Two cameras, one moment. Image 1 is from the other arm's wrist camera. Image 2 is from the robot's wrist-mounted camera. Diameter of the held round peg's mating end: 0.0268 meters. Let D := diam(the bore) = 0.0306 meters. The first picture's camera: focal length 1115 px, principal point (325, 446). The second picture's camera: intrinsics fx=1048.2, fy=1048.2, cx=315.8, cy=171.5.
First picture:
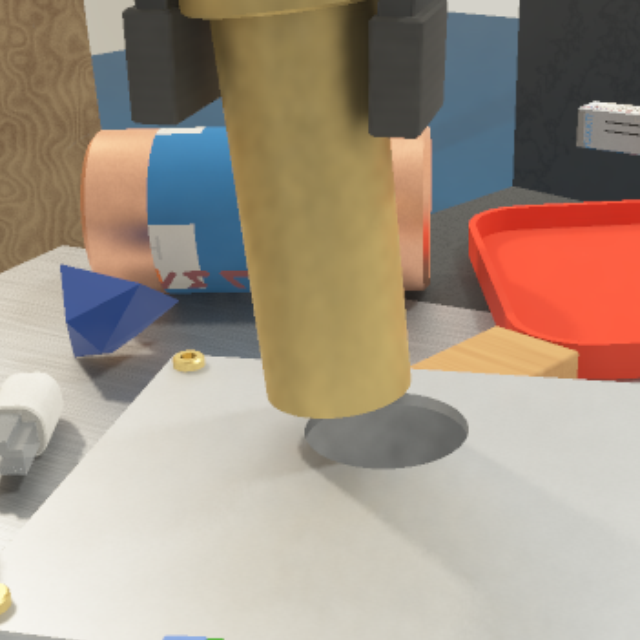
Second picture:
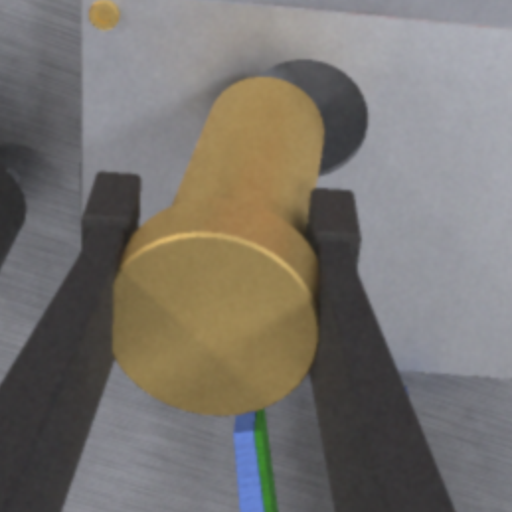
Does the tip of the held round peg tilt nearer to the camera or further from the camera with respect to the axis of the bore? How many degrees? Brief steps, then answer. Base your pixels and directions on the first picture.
If it were straight, the held round peg would be seen about 65° from end-on
It's seen about 65° from end-on
Its back end leans 65 - 65 = 0°
Final answer: 0 deg

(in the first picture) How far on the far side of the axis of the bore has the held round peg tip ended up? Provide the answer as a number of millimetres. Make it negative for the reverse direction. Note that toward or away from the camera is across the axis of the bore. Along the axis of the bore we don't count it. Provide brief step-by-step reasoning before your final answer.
The first picture: tip at (338, 385), bore at (386, 428)
The second picture: tip at (265, 131), bore at (303, 120)
Let g be the gap along the axis, d the offset away from the first picture's camera, and s the offset to the right in the first picture
s ≈ -8.5 mm
In the first picture it looks 8.0 mm out along the axis: 0.89 g + 0.46 d + 0.01 s = 8.0
In the second picture it looks 2.8 mm out along the axis: 0.39 g - 0.91 d - 0.14 s = 2.8
Solving: g = 8.2 mm, d = 1.7 mm
Final answer: 1.7

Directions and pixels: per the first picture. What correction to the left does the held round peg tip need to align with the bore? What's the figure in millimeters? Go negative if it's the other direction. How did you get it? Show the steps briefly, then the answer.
Tip at (338, 385), bore at (386, 428)
Gap along the axis ≈ 8.2 mm
Pushed straight in, it lands at (340, 425)
Its miss has a component of 45.7 px to the left
Scale that way ≈ 5.34 px/mm
Offset = 45.7 / 5.34 = 8.6 mm
Final answer: -8.6

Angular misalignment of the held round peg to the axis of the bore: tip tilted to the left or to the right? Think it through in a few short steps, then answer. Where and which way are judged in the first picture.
Tip at (338, 385)
50 mm back along its center line: (305, 108)
If it were straight, that would be at (327, 107)
The difference has a component of 21.7 px to the left
At about 6.11 px/mm, that's 21.7 / 6.11 = 3.6 mm
Its back end leans asin(3.6 / 50) = 4° that way, so its tip points to the right
Final answer: right
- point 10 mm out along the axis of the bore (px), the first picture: (385, 379)
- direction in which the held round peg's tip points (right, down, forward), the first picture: [0.11, 0.88, 0.46]
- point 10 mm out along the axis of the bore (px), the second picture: (303, 137)
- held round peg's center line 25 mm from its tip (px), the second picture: (252, 180)
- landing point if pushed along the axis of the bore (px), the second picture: (266, 117)

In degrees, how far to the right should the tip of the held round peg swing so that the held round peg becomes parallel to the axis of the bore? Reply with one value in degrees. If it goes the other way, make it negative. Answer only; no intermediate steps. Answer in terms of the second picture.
-4

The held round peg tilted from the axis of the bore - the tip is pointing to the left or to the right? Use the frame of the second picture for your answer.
right
